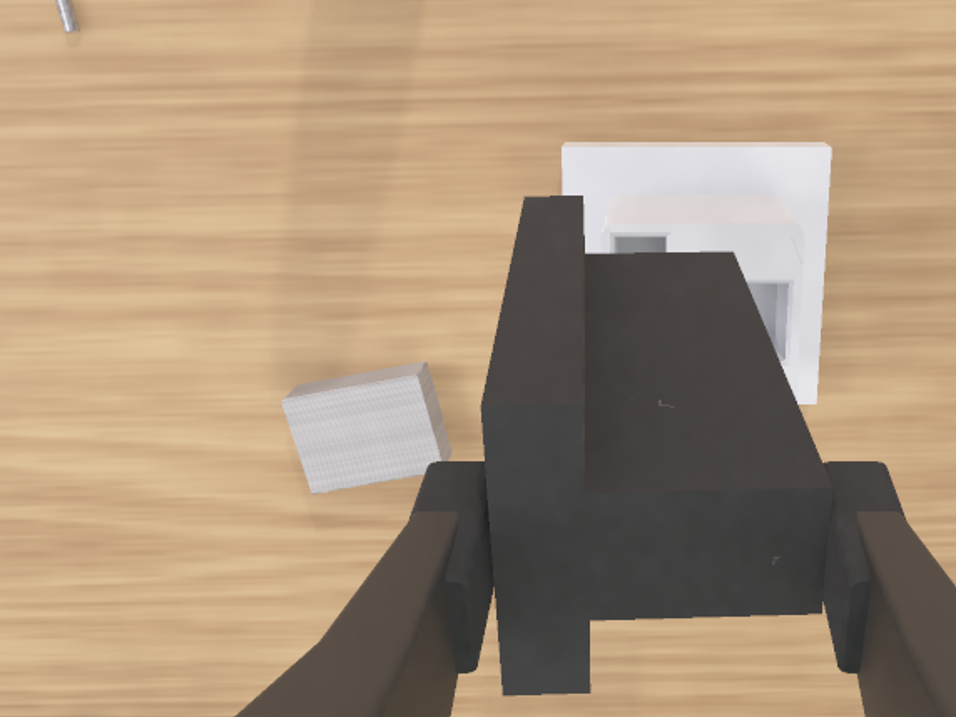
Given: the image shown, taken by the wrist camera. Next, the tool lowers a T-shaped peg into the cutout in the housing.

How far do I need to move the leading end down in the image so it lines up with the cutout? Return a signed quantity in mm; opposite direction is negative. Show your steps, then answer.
Leading end at (631, 297), cutout at (701, 323)
Gap along the axis ≈ 42.1 mm
Pushed straight in, it lands at (634, 254)
Its miss has a component of 69.2 px up in the image
Scale that way ≈ 4.32 px/mm
Offset = 69.2 / 4.32 = 16.0 mm
=> 16.0

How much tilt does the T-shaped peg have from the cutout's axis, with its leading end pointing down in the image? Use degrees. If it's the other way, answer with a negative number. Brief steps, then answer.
Leading end at (631, 297)
50 mm back along its center line: (643, 401)
If it were straight, that would be at (625, 373)
The difference has a component of 28.4 px down in the image
At about 6.34 px/mm, that's 28.4 / 6.34 = 4.5 mm
Its rear end leans asin(4.5 / 50) = 5° that way, so its leading end points up in the image
=> -5

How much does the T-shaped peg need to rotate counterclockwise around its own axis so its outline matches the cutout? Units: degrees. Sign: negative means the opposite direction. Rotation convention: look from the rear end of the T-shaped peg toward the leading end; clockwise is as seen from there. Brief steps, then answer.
Across its leading end, its midline runs from (529, 298) to (732, 295)
Matched to the cutout, that would run from (529, 298) to (732, 295)
So it's rolled about 0°
=> 0

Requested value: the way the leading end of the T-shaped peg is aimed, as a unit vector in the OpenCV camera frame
[-0.05, -0.46, 0.88]

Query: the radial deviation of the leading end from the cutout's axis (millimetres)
22.2
